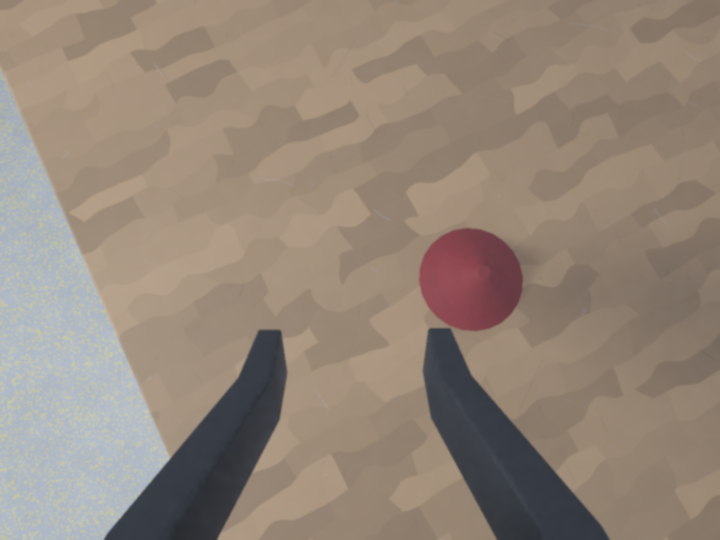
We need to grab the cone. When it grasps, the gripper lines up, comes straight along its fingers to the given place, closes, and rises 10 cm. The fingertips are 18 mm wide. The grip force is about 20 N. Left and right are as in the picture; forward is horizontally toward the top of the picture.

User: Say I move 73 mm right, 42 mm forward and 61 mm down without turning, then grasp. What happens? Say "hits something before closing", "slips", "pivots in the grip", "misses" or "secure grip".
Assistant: hits something before closing

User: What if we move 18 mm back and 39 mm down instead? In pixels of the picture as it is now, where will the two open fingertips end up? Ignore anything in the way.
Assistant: [301, 398] and [408, 397]

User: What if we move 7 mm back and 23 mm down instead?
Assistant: [295, 371] and [413, 370]

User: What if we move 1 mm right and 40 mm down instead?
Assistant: [305, 350] and [410, 349]
